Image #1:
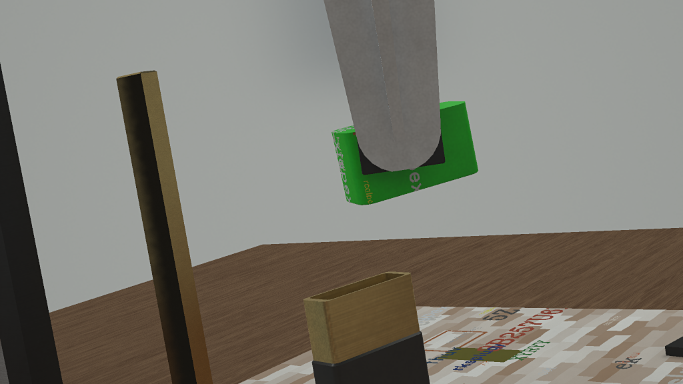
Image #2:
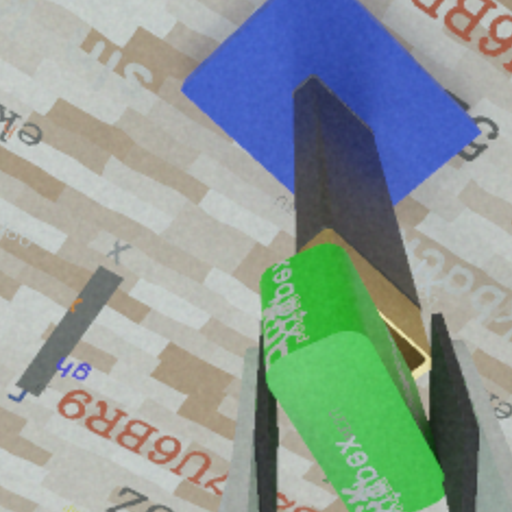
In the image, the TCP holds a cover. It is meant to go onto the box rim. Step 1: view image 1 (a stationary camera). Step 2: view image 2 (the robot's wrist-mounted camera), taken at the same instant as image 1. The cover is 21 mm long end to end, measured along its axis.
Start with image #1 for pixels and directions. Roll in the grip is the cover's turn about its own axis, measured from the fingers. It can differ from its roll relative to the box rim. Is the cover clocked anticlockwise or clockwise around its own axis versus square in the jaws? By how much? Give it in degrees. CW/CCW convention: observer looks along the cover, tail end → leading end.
23° anticlockwise
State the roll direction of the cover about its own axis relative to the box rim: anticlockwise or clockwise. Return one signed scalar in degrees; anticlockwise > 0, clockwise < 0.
-19
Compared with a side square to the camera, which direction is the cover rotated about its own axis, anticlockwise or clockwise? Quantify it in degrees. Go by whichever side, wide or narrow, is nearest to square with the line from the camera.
24° anticlockwise
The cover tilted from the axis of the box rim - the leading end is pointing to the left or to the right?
right
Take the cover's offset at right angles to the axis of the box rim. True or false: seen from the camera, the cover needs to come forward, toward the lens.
True
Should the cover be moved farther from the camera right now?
No
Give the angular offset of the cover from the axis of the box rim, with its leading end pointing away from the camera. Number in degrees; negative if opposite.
5
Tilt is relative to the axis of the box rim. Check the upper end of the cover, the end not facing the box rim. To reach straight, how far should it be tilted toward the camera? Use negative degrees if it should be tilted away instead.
-5°
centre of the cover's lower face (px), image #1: (413, 186)
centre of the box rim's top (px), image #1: (358, 285)
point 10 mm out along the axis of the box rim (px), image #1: (352, 251)
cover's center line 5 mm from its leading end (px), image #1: (409, 169)
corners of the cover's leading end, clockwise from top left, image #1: (342, 201), (457, 167), (483, 171), (363, 206)
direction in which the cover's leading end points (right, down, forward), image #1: [0.21, 0.96, 0.18]
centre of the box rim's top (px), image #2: (367, 332)
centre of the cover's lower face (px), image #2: (340, 335)
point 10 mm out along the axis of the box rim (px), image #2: (372, 365)
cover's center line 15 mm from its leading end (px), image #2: (355, 404)
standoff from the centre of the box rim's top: 25.1 mm
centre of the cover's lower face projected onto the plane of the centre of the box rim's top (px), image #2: (332, 253)
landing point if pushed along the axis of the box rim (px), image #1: (426, 270)
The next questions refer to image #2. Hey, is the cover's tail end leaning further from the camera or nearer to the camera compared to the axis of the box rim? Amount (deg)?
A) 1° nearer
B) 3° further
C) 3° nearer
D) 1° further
B
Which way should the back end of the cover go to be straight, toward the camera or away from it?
Toward the camera, by 3°.
